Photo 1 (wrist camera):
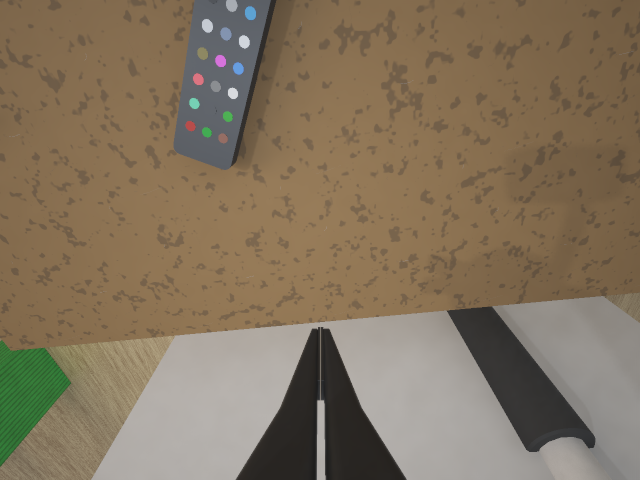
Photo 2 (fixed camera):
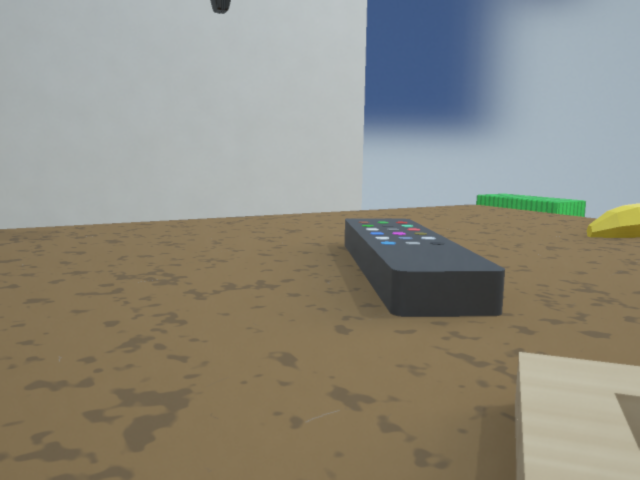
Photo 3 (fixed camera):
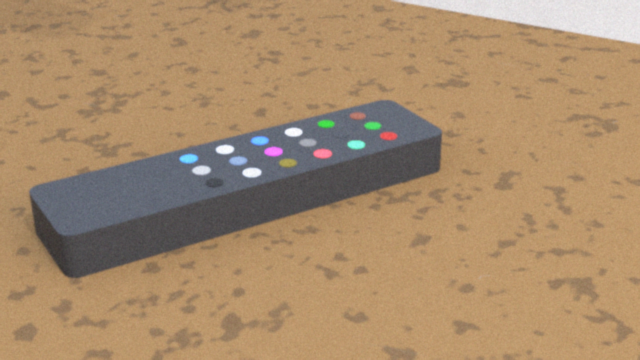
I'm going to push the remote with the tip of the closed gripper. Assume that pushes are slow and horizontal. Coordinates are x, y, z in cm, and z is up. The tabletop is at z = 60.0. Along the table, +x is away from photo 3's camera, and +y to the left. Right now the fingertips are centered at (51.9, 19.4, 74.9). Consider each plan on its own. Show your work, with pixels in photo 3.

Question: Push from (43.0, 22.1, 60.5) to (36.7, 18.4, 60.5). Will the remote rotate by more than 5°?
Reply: Center of mass: (248, 178)
Path: (262, 135) to (349, 202)
Looking along the push, its line passes 2.7 cm left of the center of mass.
Pushing on the left turns it clockwise.
Answer: Yes.

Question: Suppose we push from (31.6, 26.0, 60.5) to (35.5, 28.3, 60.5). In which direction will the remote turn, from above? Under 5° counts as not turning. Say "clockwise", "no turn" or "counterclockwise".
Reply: Center of mass: (248, 178)
Path: (133, 275) to (89, 220)
Looking along the push, its line passes 6.4 cm left of the center of mass.
Pushing on the left turns it clockwise.
Answer: clockwise

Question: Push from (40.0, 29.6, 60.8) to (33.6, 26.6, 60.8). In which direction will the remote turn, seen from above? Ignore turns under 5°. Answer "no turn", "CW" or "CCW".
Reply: Center of mass: (248, 178)
Path: (80, 160) to (124, 239)
Looking along the push, its line passes 5.7 cm right of the center of mass.
Pushing on the right turns it counterclockwise.
Answer: CCW

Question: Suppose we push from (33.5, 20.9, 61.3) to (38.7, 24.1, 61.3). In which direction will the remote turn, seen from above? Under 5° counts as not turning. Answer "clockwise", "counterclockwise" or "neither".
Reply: Center of mass: (248, 178)
Path: (282, 226) to (207, 163)
Looking along the push, its line passes 1.2 cm left of the center of mass.
Pushing on the left turns it clockwise.
Answer: clockwise

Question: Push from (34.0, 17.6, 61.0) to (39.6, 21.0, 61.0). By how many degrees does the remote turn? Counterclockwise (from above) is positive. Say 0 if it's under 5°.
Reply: Center of mass: (248, 178)
Path: (371, 228) to (284, 159)
Looking along the push, its line passes 2.0 cm right of the center of mass.
Pushing on the right turns it counterclockwise.
Answer: 21

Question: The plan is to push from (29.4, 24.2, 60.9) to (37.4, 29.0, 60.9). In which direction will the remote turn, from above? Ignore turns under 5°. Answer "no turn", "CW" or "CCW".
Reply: Center of mass: (248, 178)
Path: (174, 303) to (80, 189)
Looking along the push, its line passes 6.1 cm left of the center of mass.
Pushing on the left turns it clockwise.
Answer: CW
